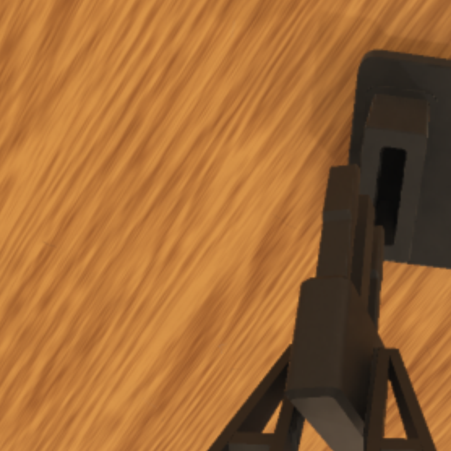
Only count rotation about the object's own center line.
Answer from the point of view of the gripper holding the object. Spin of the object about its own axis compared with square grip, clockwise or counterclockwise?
Counterclockwise
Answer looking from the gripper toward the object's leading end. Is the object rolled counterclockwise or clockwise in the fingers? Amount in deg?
11.6° counterclockwise
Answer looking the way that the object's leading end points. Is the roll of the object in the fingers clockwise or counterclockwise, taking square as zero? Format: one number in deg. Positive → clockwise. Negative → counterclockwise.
-11.6
